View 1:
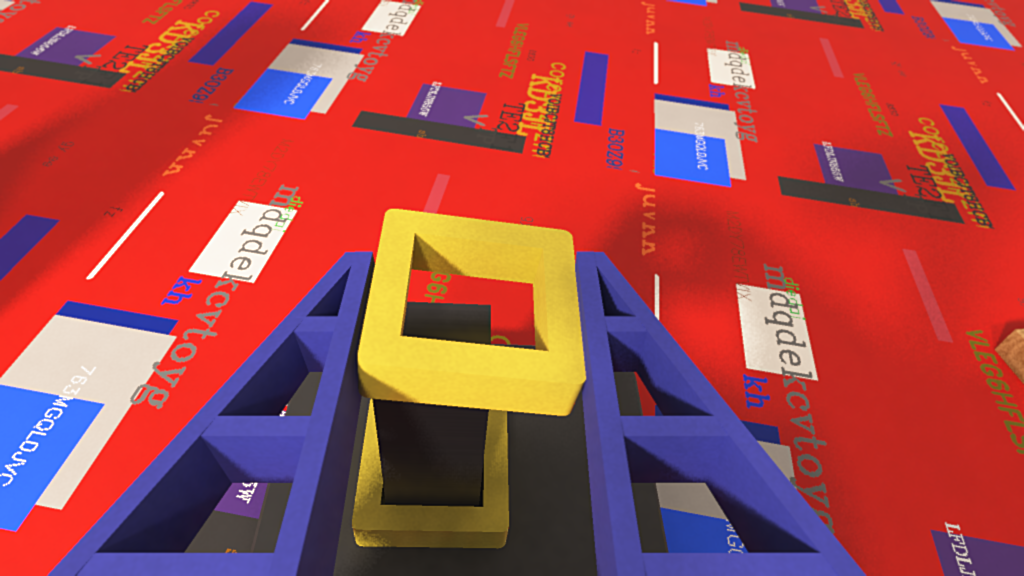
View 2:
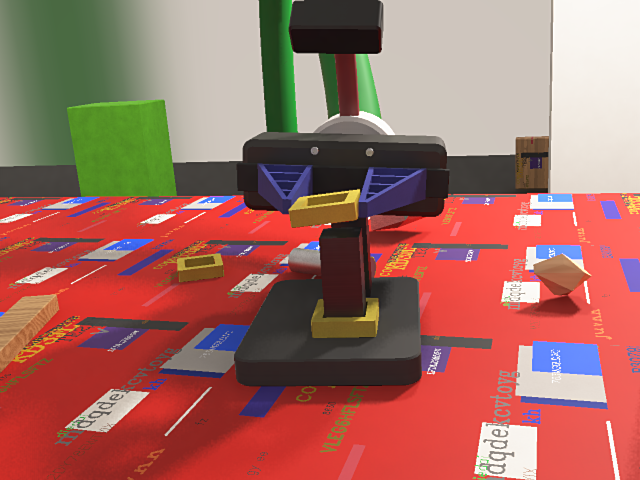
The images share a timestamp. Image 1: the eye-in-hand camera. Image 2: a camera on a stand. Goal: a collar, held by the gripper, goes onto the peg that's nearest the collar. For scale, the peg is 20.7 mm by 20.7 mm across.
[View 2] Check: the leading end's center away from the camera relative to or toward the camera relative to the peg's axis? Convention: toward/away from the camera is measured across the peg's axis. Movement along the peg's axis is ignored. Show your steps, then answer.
View 2: leading end at (327, 216), peg at (340, 232)
View 1: leading end at (470, 323), peg at (434, 344)
Let g be the gap along the axis, d the offset away from view 2's camera, and s the offset to the right in view 2
s ≈ -6.1 mm
In view 2 it looks 8.8 mm out along the axis: 0.97 g + 0.26 d = 8.8
In view 1 it looks 3.5 mm out along the axis: 0.62 g - 0.78 d - 0.05 s = 3.5
Solving: g = 8.4 mm, d = 2.6 mm
Answer: away

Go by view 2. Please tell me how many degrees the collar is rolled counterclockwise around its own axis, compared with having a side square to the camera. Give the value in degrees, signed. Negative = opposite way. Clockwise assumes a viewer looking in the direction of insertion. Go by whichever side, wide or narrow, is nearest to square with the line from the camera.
-9

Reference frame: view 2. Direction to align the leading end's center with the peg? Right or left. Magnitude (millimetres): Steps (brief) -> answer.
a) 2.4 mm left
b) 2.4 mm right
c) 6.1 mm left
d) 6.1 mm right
Leading end at (327, 216), peg at (340, 232)
Gap along the axis ≈ 8.4 mm
Pushed straight on, it lands at (329, 232)
Its miss has a component of 11.6 px left
Scale that way ≈ 1.9 px/mm
Offset = 11.6 / 1.9 = 6.1 mm
Answer: d

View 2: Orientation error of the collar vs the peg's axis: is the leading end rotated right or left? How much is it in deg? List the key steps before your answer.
Leading end at (327, 216)
10 mm back along its center line: (325, 198)
If it were straight, that would be at (326, 198)
The difference has a component of 1.6 px left
At about 1.91 px/mm, that's 1.6 / 1.91 = 0.8 mm
Its rear end leans asin(0.8 / 10) = 5° that way, so its leading end points right
Answer: right, 5°
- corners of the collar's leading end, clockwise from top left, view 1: (384, 244), (560, 265), (572, 417), (356, 398)
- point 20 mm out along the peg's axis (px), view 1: (434, 267)
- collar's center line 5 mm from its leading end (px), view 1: (474, 305)
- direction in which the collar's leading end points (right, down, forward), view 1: [-0.16, 0.67, 0.73]
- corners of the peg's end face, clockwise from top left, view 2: (323, 228), (361, 226), (358, 237), (318, 238)
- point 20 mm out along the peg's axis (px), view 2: (338, 195)
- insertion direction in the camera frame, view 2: [0.07, 0.96, 0.26]
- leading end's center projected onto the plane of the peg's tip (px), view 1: (468, 353)
